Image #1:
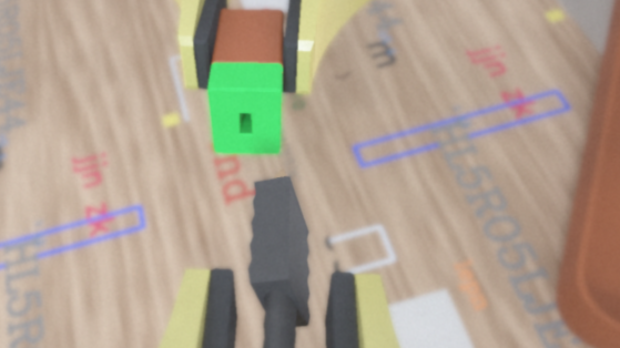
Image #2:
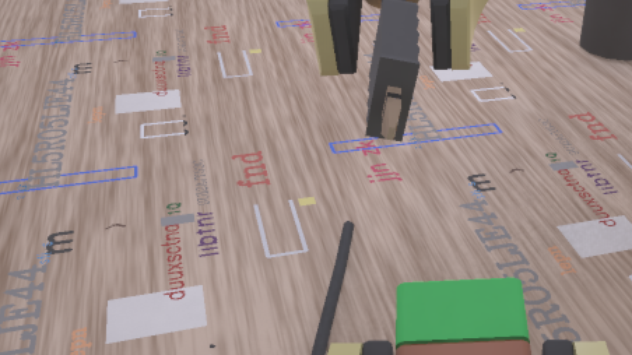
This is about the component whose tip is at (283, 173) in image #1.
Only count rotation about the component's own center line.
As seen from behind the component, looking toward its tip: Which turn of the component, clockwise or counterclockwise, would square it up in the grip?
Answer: clockwise

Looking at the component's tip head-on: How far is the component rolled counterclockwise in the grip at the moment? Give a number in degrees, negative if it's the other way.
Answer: -15

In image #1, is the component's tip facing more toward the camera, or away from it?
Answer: away

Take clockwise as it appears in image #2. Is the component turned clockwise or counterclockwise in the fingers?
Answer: clockwise
